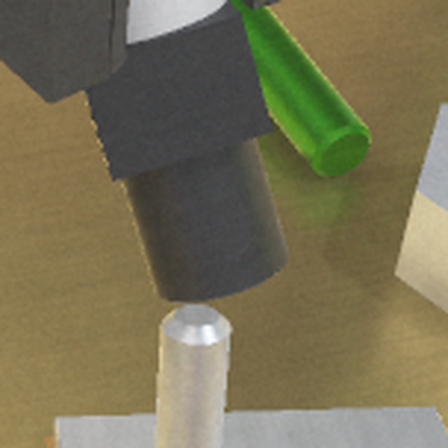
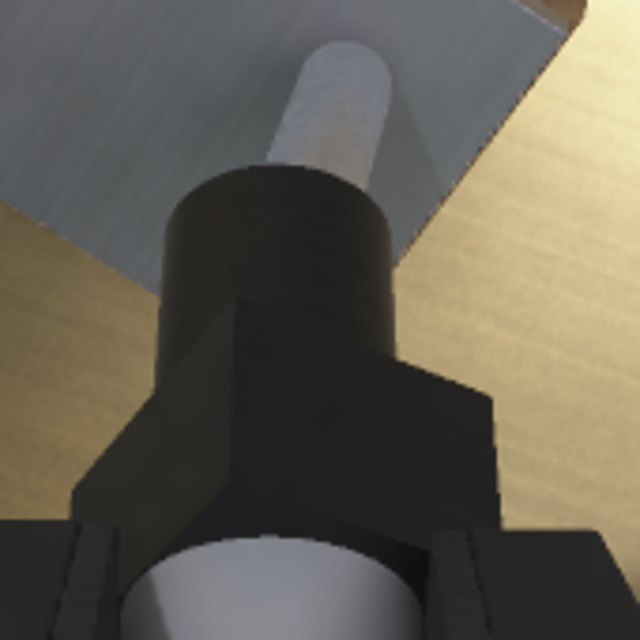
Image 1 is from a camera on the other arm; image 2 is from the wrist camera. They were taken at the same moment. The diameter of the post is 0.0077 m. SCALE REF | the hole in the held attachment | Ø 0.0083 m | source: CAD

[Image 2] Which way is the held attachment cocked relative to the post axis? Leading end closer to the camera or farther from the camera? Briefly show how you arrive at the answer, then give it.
If it were straight, the held attachment would be seen about 28° from end-on
It's seen about 46° from end-on
Its rear end leans 46 - 28 = 18° farther from the camera, so its leading end points closer to the camera
Answer: Closer

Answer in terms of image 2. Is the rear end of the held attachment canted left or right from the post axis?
Right

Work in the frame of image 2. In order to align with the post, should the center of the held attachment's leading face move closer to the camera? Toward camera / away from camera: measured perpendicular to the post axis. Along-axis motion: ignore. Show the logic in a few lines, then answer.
Image 2: leading end at (277, 243), post at (291, 247)
Image 1: leading end at (222, 275), post at (196, 315)
Let g be the gap along the axis, d the offset away from image 2's camera, and s the offset to the right in image 2
s ≈ -1.0 mm
In image 2 it looks 0.0 mm out along the axis: 0.47 g + 0.88 d + 0.01 s = 0.0
In image 1 it looks 4.5 mm out along the axis: 0.86 g + 0.46 d - 0.22 s = 4.5
Solving: g = 7.0 mm, d = -3.7 mm
Answer: No
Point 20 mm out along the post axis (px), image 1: (207, 152)
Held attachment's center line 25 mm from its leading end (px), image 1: (158, 55)
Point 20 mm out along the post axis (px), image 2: (242, 396)
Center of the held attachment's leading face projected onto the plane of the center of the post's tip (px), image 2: (293, 197)
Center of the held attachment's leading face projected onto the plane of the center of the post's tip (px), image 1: (218, 330)
